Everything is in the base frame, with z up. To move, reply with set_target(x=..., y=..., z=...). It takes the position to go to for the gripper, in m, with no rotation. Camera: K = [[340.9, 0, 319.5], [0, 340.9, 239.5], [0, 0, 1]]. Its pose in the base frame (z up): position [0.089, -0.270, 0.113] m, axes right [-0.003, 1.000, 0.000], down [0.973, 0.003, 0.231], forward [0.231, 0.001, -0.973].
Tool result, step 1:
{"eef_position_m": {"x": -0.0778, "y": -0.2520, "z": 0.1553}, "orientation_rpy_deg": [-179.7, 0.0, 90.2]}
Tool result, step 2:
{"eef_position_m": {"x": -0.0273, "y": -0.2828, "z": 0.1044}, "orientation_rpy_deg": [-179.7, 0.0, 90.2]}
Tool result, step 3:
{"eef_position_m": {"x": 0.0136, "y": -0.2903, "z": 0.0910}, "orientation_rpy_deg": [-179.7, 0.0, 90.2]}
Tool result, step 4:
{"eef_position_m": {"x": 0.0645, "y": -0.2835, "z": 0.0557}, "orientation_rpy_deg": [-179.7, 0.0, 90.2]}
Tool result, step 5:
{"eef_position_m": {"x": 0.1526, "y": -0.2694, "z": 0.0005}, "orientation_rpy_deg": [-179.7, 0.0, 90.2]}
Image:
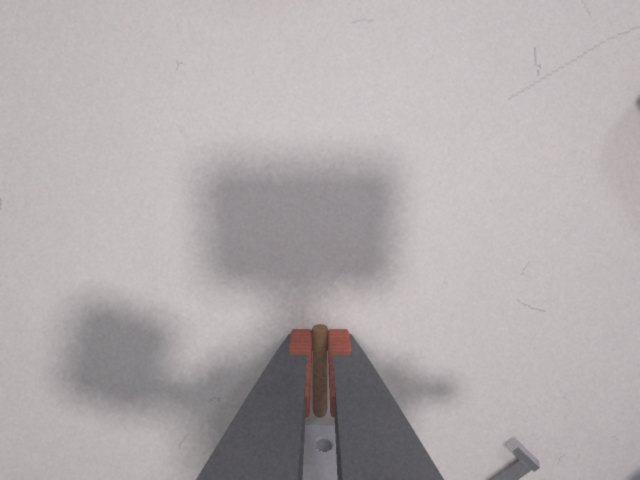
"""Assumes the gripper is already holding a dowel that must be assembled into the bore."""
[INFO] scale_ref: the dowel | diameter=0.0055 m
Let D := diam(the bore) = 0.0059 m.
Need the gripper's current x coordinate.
0.1526
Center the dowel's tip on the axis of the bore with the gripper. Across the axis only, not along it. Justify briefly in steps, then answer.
Now at {"x": 0.1526, "y": -0.2694, "z": 0.0005}
Move by {"x": 0.0000, "y": 0.0014, "z": 0.0087}
x: 0.1526 + 0.0000 = 0.1526
y: -0.2694 + 0.0014 = -0.2680
z: 0.0005 + 0.0087 = 0.0092
Answer: set_target(x=0.1526, y=-0.2680, z=0.0092)
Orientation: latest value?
[-179.7, 0.0, 90.2]
